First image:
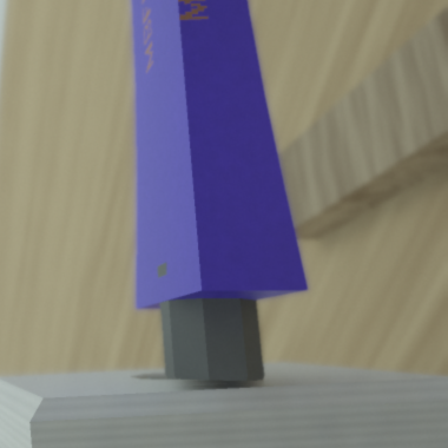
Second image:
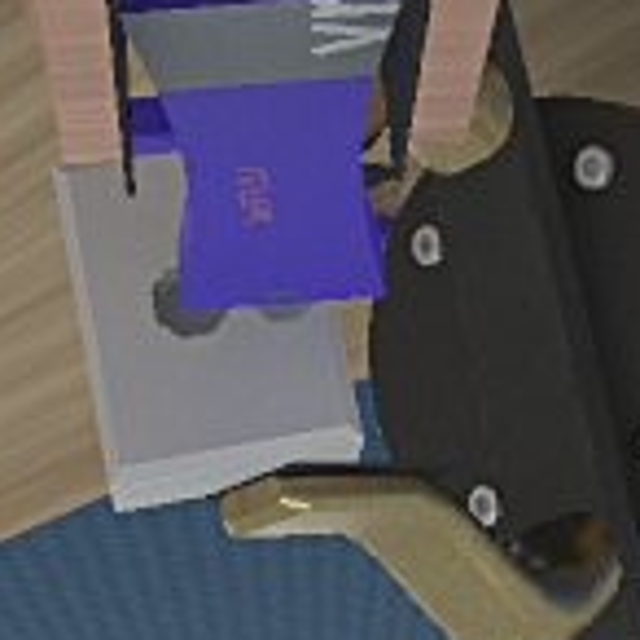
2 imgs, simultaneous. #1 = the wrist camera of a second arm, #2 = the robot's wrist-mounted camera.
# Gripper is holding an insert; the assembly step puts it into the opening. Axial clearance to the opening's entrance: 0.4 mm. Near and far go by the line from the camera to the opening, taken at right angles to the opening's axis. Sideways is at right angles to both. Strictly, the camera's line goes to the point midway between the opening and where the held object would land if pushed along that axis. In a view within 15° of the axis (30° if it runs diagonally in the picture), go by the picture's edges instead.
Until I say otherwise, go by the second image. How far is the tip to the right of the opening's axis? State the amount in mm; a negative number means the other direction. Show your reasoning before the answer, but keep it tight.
Tip at [282, 290], opening at [190, 299]
Gap along the axis ≈ 0.4 mm
Pushed straight in, it lands at [282, 291]
Its miss has a component of 91.6 px right
Scale that way ≈ 10.12 px/mm
Offset = 91.6 / 10.12 = 9.1 mm
Final answer: 9.1
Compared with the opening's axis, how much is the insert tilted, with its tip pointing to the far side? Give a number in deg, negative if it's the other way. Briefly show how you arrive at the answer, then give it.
If it were straight, the insert would be seen about 16° from end-on
It's seen about 19° from end-on
Its back end leans 19 - 16 = 3° to the far side, so its tip points to the near side
Final answer: -3
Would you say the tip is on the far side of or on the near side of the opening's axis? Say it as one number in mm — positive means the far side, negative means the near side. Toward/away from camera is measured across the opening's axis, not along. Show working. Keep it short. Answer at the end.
The second image: tip at [282, 290], opening at [190, 299]
The first image: tip at [213, 379], opening at [178, 375]
Let g be the gap along the axis, d the offset away from the second image's camera, and s the offset to the right in the second image
s ≈ 9.1 mm
In the second image it looks 0.3 mm out along the axis: 0.27 g + 0.96 d - 0.08 s = 0.3
In the first image it looks -0.3 mm out along the axis: 1.0 g + 0.01 d - 0.08 s = -0.3
Solving: g = 0.4 mm, d = 1.0 mm
Final answer: 1.0
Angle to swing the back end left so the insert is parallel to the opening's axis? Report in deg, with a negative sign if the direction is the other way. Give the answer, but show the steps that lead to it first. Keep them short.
Tip at [282, 290]
50 mm back along its center line: [266, 81]
If it were straight, that would be at [299, 112]
The difference has a component of 33.2 px left
At about 13.08 px/mm, that's 33.2 / 13.08 = 2.5 mm
Its back end leans asin(2.5 / 50) = 3° that way, so its tip points right
Final answer: -3
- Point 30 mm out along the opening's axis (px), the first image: [141, 61]
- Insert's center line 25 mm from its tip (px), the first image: [187, 78]
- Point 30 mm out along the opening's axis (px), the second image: [185, 204]
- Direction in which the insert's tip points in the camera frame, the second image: [0.12, 0.29, 0.95]
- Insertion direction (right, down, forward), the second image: [0.07, 0.24, 0.97]
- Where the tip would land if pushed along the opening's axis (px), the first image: [214, 384]
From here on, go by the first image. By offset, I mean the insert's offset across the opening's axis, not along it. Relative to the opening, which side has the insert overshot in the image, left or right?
Right
